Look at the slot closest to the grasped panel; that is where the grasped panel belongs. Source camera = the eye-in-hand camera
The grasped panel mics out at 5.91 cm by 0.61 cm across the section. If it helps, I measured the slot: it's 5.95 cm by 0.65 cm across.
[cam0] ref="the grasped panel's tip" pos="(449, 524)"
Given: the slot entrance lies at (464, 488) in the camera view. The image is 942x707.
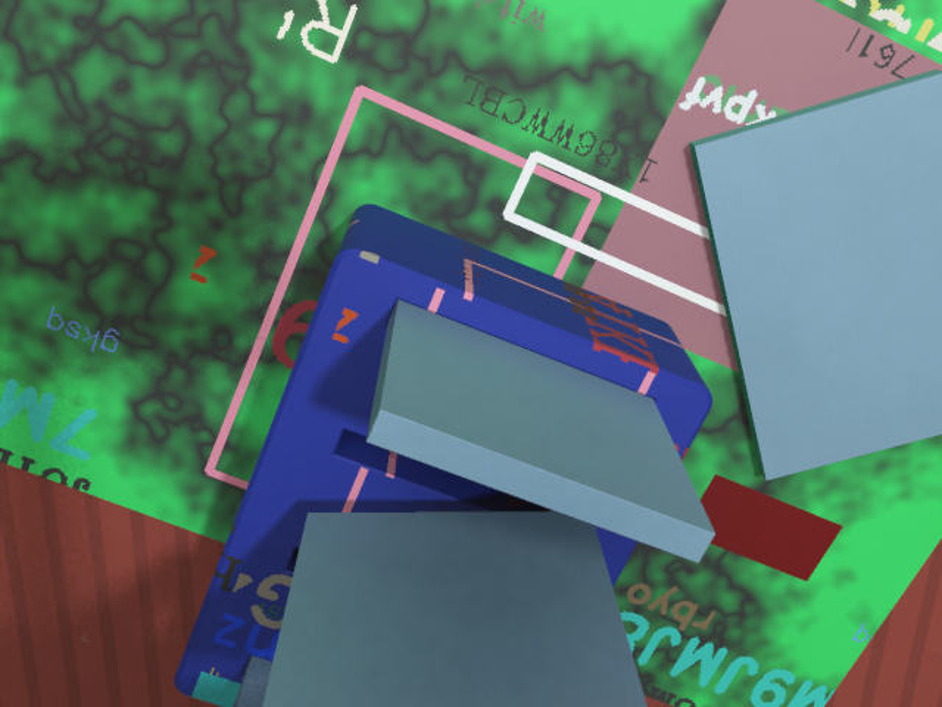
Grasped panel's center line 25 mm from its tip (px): (451, 592)
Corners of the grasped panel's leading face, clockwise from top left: (307, 512), (590, 510), (588, 536), (309, 538)
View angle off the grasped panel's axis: 30.2°
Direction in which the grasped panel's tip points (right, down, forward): [-0.04, -0.35, 0.93]
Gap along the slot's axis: 13 mm
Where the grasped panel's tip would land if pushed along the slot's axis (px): (450, 493)

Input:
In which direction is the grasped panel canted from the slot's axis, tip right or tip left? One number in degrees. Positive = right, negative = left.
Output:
-1.0

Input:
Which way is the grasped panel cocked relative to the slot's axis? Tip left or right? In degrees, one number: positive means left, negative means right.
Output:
+1.0

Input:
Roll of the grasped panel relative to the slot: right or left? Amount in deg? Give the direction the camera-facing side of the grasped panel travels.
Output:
22.0° left

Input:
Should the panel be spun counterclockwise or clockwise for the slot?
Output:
Clockwise
